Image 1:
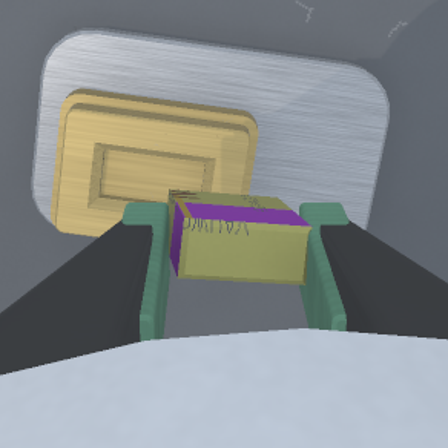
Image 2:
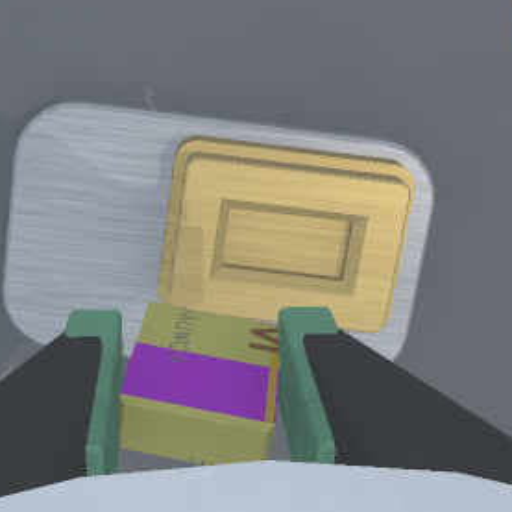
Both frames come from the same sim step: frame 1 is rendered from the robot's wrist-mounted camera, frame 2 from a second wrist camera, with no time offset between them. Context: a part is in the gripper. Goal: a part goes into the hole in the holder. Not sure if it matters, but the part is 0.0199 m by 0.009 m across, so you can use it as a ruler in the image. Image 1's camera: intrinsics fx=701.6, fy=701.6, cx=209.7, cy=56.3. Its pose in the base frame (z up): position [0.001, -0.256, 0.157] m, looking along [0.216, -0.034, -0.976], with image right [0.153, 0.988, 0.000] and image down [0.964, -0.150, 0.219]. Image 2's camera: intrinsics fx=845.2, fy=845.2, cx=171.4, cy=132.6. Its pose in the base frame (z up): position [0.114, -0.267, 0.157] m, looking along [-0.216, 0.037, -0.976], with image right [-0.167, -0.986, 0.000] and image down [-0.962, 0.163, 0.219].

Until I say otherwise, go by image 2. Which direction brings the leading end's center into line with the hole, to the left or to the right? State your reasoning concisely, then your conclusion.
Leading end at [212, 334], hole at [288, 248]
Gap along the axis ≈ 25.1 mm
Pushed straight in, it lands at [206, 271]
Its miss has a component of 85.1 px to the left
Scale that way ≈ 5.61 px/mm
Offset = 85.1 / 5.61 = 15.2 mm
=> right
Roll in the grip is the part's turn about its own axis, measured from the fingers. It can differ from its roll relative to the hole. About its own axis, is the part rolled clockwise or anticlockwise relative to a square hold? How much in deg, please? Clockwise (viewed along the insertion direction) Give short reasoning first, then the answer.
Across its leading end, its midline runs from [153, 323] to [273, 345]
Square in the fingers, that would run from [153, 328] to [273, 340]
So it's rolled about 6° clockwise
=> clockwise, 6°
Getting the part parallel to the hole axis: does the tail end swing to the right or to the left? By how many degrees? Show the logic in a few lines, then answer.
Leading end at [212, 334]
20 mm back along its center line: [193, 429]
If it were straight, that would be at [220, 405]
The difference has a component of 32.3 px to the left
At about 7.78 px/mm, that's 32.3 / 7.78 = 4.2 mm
Its tail end leans asin(4.2 / 20) = 12° that way, so its leading end points to the right
=> right, 12°
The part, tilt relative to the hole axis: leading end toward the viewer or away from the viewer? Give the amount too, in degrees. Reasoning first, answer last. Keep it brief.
Leading end at [212, 334]
20 mm back along its center line: [193, 429]
If it were straight, that would be at [220, 405]
The difference has a component of 20.9 px away from the viewer
At about 7.07 px/mm, that's 20.9 / 7.07 = 3.0 mm
Its tail end leans asin(3.0 / 20) = 9° that way, so its leading end points toward the viewer
=> toward, 9°
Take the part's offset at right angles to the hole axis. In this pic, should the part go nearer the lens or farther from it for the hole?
Nearer
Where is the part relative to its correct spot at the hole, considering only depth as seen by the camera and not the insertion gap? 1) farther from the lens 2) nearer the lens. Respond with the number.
1
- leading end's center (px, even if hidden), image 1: [220, 217]
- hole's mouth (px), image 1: [151, 183]
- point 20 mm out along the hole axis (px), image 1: [142, 225]
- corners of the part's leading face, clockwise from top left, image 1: [172, 193], [271, 200], [266, 240], [168, 233]
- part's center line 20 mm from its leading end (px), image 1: [244, 249]
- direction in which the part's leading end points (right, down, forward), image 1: [-0.17, -0.03, 0.99]
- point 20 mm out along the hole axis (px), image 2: [305, 293]
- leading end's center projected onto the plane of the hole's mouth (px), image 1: [218, 165]
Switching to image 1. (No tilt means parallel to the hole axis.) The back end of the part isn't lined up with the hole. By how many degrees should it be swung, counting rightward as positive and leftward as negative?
-9°
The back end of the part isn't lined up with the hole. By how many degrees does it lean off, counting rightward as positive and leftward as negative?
+9°
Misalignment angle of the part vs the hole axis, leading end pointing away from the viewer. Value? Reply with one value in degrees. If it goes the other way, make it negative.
12
